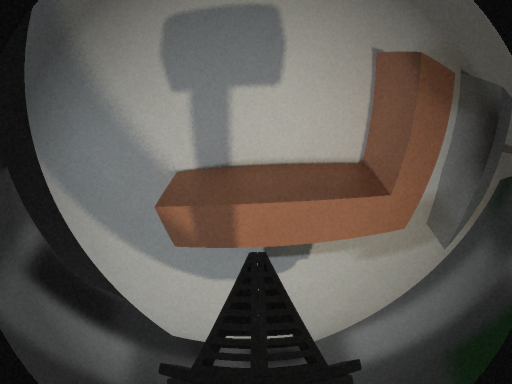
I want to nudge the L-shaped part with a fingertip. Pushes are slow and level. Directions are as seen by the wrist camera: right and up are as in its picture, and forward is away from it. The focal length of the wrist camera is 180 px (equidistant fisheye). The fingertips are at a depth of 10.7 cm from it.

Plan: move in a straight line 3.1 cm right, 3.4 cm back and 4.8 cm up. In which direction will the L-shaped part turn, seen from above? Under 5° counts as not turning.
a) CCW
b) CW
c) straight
c

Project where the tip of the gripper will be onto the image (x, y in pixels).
(330, 178)

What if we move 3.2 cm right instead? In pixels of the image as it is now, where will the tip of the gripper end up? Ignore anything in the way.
(308, 257)
